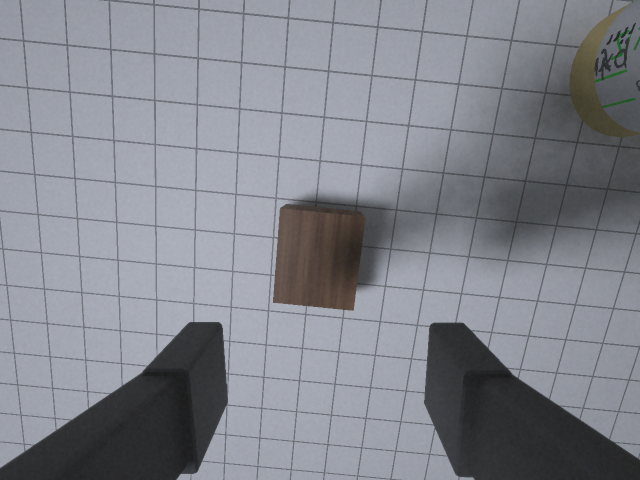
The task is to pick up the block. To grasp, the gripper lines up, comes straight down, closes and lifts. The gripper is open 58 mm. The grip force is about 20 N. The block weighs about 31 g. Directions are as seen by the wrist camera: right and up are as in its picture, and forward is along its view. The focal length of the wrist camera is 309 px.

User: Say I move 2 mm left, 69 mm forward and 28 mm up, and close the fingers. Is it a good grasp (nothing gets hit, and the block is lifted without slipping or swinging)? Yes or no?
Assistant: Yes
